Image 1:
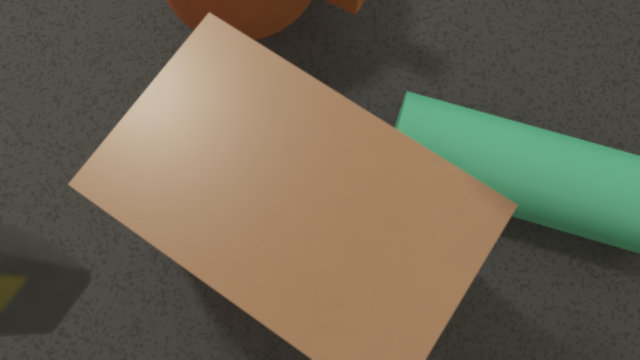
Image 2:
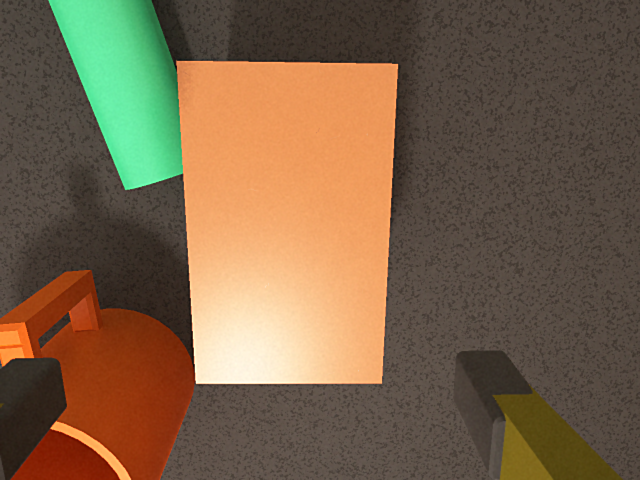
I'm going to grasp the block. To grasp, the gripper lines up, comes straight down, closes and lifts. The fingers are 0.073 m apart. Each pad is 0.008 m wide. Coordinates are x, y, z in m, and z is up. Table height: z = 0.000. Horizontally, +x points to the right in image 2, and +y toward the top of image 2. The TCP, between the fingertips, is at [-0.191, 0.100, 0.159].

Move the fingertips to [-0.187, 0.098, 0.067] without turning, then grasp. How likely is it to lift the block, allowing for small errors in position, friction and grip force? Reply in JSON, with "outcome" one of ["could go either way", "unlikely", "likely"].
{"outcome": "likely"}
